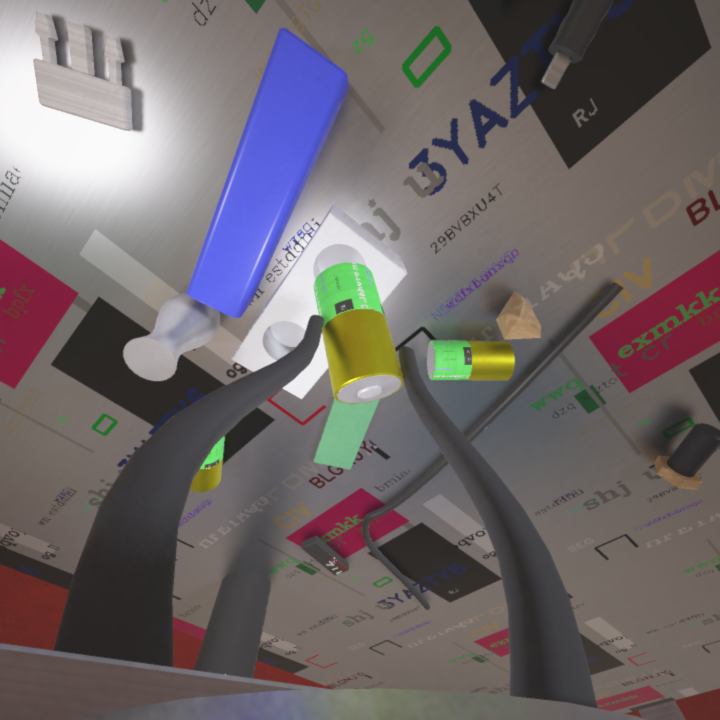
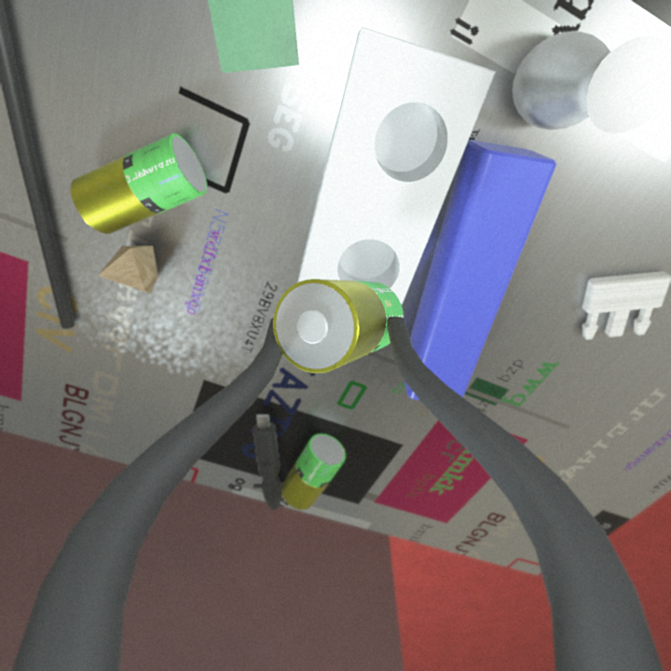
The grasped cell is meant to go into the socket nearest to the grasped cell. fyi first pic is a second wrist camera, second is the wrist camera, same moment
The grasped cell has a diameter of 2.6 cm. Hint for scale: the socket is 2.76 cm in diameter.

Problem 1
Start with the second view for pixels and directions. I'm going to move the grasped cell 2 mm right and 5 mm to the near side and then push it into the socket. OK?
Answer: No. Swing the grasped cell's tail end 18° right and 29° to the far side, pivoting on its tip. Then make that move, and guide it straight in.
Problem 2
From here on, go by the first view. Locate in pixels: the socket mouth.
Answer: (340, 271)
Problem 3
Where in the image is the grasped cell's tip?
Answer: (343, 283)
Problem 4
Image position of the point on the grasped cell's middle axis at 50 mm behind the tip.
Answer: (369, 390)
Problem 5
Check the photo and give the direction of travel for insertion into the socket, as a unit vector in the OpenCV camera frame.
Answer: [-0.01, -0.49, 0.87]
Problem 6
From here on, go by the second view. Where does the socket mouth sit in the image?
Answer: (368, 269)
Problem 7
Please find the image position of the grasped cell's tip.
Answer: (370, 315)
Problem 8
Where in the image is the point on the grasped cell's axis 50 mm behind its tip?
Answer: (313, 326)
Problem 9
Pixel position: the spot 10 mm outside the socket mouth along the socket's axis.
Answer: (370, 278)
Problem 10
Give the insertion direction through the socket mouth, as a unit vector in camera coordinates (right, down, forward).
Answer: [0.00, -0.54, 0.84]
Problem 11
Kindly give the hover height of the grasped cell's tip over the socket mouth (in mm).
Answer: 32 mm
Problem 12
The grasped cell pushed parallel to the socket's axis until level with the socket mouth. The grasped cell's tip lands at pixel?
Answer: (365, 280)
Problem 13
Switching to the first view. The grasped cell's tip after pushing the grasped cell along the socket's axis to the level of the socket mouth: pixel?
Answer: (345, 262)
